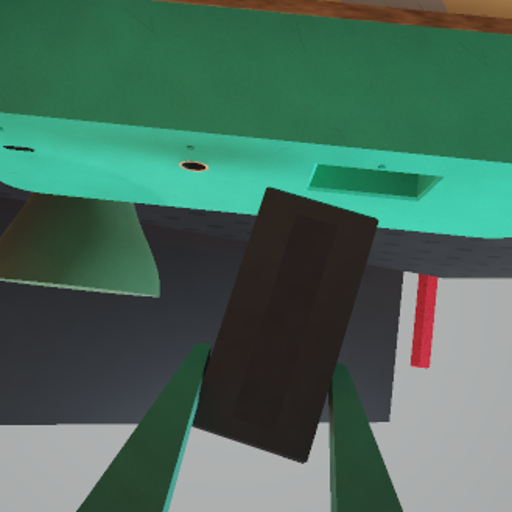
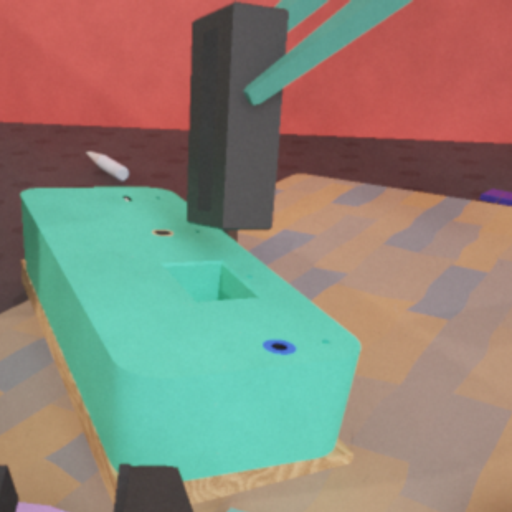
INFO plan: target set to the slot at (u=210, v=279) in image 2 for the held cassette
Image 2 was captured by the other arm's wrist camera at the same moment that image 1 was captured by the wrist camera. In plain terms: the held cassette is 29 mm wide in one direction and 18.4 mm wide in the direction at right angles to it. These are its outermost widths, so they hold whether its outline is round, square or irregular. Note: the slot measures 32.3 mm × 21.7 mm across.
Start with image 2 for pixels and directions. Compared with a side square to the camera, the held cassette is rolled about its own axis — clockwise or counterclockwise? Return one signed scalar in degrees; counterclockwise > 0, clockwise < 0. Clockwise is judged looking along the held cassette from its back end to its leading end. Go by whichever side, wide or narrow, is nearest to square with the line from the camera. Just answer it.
27.4
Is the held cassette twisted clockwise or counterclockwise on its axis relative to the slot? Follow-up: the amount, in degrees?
counterclockwise, 2.7 deg
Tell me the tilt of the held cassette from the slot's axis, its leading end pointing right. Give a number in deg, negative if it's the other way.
3.7
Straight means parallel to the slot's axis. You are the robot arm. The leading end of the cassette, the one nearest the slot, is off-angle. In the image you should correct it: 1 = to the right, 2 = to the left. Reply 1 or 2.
2
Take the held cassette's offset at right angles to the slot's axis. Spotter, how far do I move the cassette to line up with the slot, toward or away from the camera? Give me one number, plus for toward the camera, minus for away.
+18.0 mm
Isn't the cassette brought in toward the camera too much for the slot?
No
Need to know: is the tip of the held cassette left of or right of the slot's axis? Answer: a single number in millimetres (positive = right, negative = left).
3.7
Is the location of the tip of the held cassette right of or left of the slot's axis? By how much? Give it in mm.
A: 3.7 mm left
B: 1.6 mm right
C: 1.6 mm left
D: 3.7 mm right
D
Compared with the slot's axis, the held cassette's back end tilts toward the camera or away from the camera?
away
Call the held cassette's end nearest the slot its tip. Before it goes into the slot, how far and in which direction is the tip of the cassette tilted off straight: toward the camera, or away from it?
11.5° toward the camera
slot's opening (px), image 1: (370, 183)
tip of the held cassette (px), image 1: (319, 212)
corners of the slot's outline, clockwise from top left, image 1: (318, 165), (440, 177), (416, 200), (308, 189)
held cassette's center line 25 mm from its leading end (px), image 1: (291, 301)
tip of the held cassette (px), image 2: (227, 226)
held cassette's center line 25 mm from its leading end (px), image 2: (231, 146)
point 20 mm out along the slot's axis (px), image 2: (217, 218)
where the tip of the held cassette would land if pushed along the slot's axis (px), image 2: (223, 262)
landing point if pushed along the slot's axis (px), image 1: (323, 165)
